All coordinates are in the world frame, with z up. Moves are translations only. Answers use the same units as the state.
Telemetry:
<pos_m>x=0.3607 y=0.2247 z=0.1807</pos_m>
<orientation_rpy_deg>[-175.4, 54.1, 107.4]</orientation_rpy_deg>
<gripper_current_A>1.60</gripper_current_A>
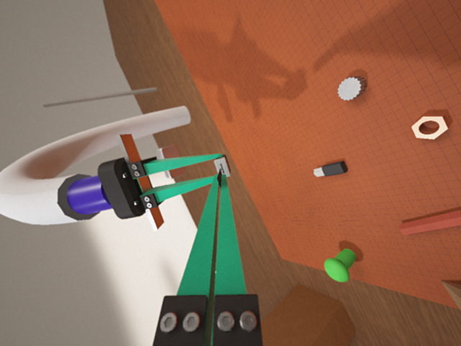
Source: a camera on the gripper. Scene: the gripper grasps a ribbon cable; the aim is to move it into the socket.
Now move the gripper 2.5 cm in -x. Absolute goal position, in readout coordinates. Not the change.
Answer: x=0.3357 y=0.2247 z=0.1807
